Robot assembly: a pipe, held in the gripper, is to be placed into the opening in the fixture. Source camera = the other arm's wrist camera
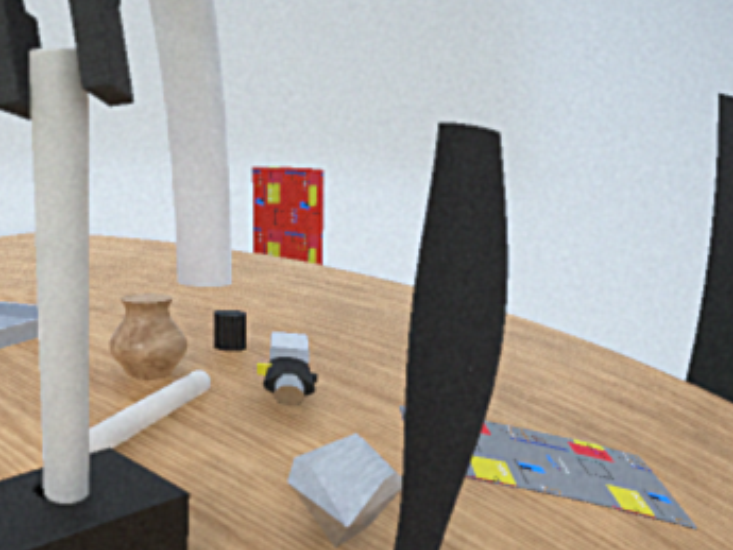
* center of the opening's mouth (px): x=57, y=487
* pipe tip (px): x=66, y=490
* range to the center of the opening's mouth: 15.9 cm
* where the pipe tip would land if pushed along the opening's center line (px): x=66, y=493

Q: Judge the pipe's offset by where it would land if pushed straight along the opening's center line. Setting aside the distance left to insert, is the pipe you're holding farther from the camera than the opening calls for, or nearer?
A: Nearer

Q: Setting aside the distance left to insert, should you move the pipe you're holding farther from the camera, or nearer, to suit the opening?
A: Farther

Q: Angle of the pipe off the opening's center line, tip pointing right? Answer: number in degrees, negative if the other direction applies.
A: -3

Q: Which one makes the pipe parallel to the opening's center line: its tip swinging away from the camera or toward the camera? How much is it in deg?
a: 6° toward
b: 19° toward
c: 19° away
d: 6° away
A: a

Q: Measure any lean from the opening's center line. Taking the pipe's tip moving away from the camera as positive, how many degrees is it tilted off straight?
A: 6°
